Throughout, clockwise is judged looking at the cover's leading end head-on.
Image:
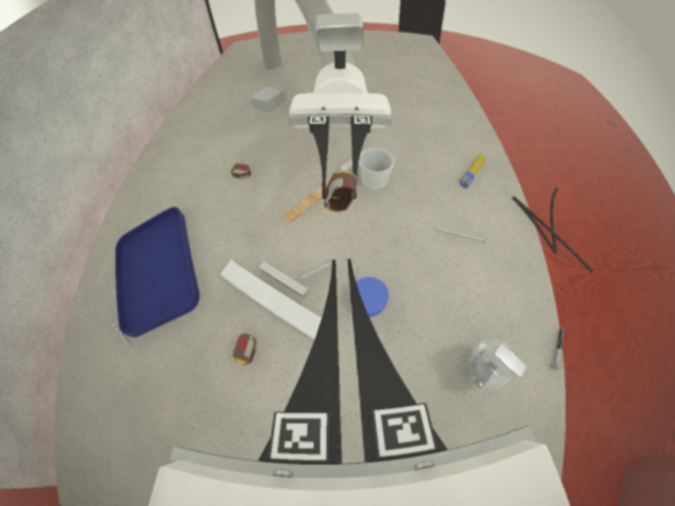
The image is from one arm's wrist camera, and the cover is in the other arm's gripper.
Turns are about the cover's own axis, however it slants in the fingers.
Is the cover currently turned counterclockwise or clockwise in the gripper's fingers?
Clockwise
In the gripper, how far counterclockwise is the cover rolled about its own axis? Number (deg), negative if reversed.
-19
